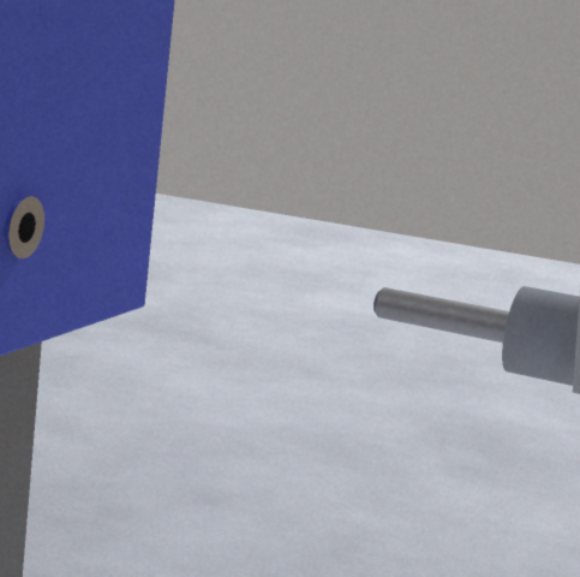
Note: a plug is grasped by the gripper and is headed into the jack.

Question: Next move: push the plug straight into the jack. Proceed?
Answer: Yes. It's lined up and straight, so push it straight in.
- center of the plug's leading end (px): (377, 301)
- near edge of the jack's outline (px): (18, 225)
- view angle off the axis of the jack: 58°
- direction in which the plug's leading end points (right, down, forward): [-0.86, -0.19, 0.48]
